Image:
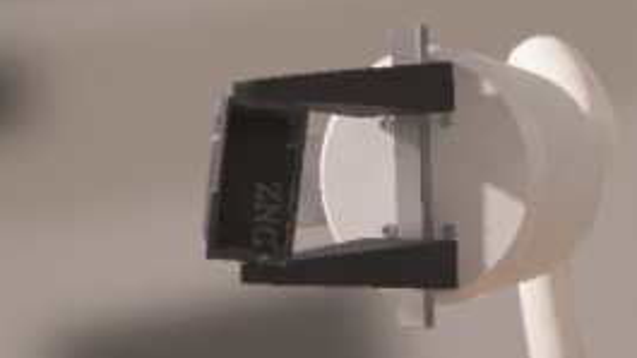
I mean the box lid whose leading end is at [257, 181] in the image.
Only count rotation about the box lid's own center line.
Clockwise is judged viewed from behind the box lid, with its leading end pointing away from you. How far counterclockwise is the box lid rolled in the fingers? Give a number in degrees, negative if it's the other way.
8.6

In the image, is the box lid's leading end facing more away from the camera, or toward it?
toward

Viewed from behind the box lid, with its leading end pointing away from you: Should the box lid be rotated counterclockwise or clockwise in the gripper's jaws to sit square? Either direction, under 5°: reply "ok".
clockwise
